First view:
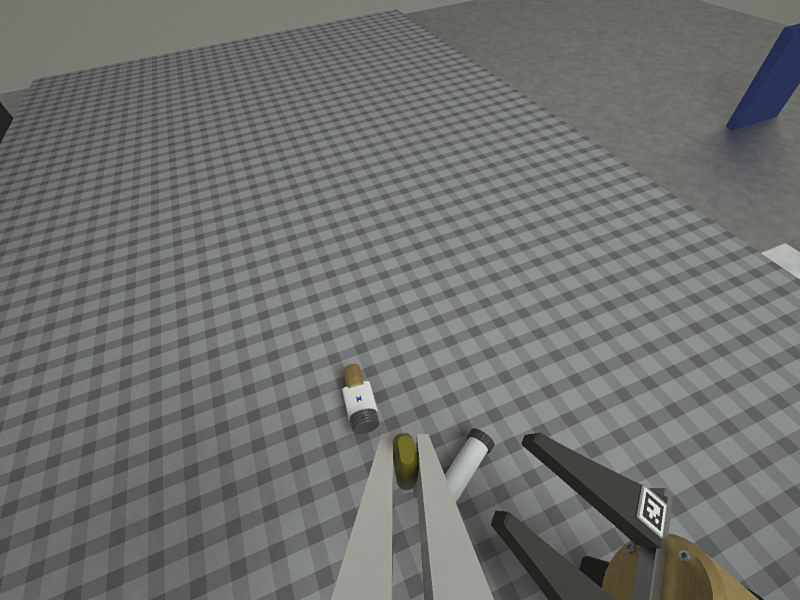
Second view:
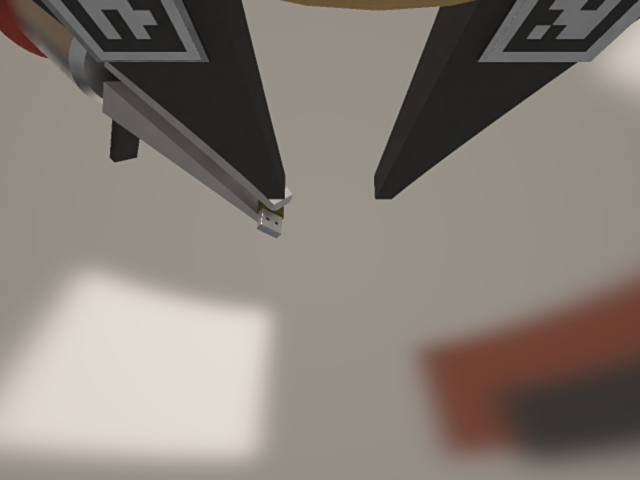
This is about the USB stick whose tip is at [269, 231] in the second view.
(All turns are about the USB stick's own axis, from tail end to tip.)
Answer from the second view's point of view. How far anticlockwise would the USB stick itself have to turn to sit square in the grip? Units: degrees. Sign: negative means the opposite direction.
9

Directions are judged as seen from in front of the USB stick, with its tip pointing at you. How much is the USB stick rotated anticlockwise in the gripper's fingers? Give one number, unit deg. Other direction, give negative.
-9

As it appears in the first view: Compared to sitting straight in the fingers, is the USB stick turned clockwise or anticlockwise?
Anticlockwise
